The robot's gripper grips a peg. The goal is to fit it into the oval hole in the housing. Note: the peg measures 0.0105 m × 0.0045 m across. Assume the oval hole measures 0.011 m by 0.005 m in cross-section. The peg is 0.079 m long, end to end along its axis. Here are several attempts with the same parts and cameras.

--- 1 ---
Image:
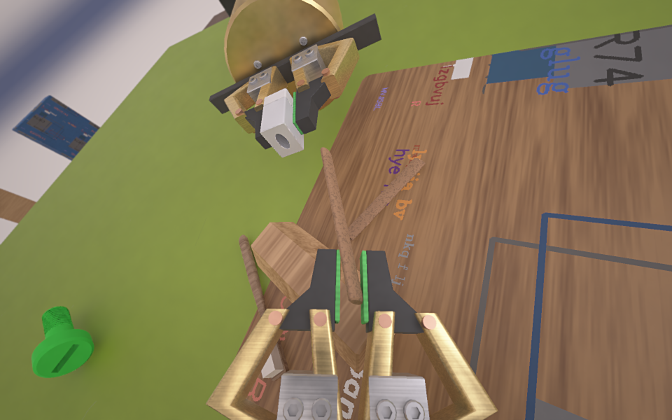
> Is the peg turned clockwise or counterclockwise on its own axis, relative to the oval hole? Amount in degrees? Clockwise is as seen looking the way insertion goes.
Counterclockwise, 2°

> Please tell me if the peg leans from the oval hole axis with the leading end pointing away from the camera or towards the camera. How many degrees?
Away, 3°

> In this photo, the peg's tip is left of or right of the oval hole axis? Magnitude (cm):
Right, 2.25 cm

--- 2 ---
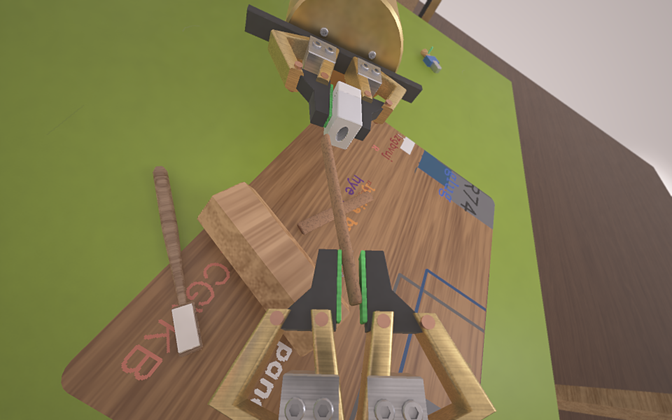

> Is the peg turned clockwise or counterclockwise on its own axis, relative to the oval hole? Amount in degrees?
Counterclockwise, 13°

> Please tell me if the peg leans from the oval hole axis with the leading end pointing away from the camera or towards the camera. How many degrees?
Towards, 3°

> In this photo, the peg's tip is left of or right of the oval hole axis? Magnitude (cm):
Left, 0.86 cm
